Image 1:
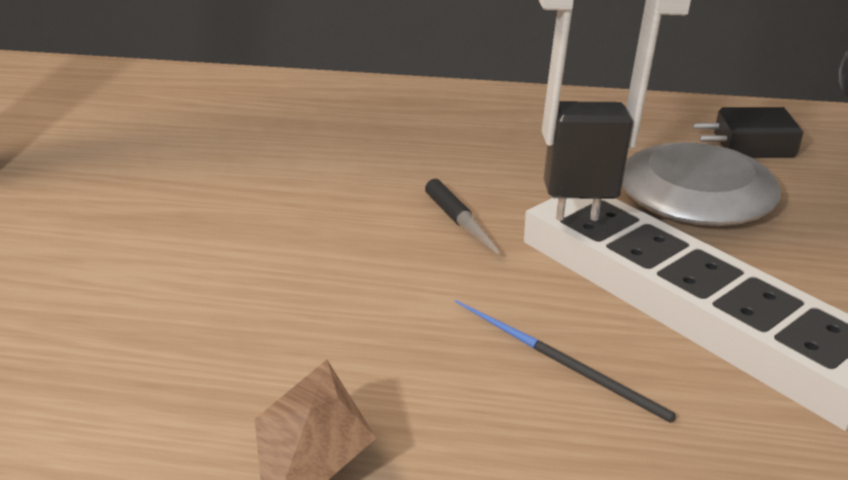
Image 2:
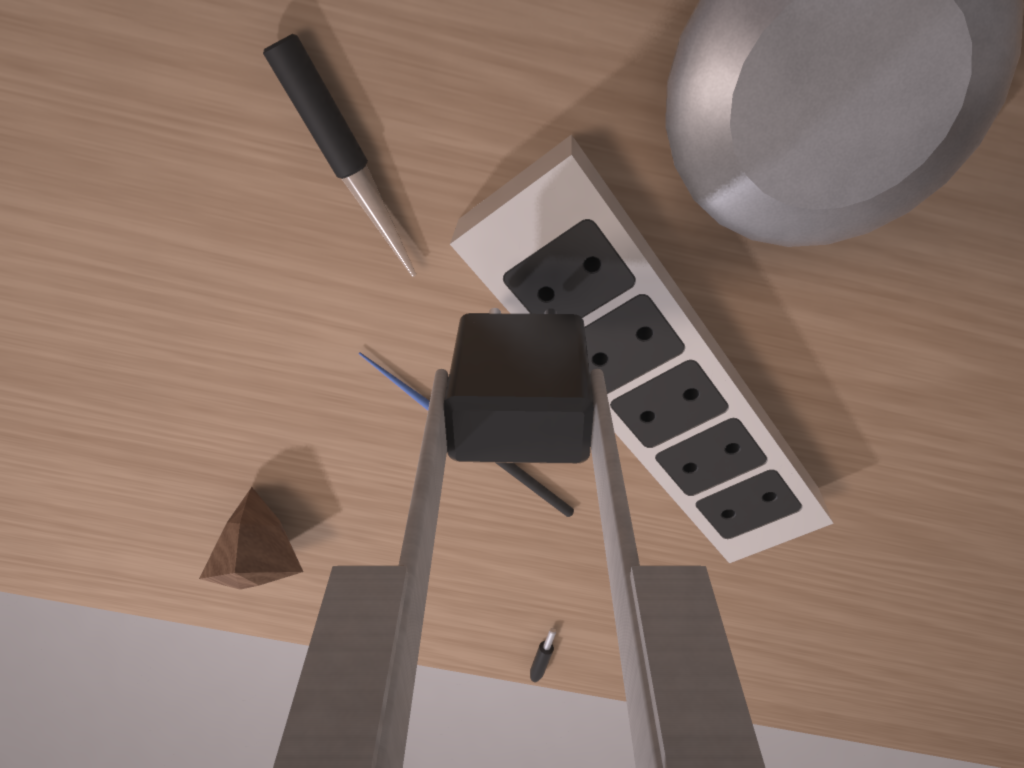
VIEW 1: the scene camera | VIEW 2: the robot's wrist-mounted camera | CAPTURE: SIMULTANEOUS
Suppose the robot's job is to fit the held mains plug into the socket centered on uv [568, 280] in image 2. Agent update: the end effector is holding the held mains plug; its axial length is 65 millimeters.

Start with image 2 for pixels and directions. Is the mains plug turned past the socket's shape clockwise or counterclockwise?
clockwise
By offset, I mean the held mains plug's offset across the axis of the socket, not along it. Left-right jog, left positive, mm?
-15.0 mm
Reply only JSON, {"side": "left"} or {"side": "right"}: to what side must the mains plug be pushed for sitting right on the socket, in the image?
{"side": "right"}
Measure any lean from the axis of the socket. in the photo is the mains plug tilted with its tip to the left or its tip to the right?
left
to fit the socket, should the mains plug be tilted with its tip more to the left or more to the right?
right
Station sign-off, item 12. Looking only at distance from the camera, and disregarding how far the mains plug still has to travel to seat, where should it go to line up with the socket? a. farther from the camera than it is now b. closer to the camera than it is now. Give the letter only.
b
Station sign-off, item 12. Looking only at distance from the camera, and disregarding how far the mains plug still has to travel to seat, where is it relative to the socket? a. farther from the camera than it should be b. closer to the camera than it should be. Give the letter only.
a
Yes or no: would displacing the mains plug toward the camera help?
Yes
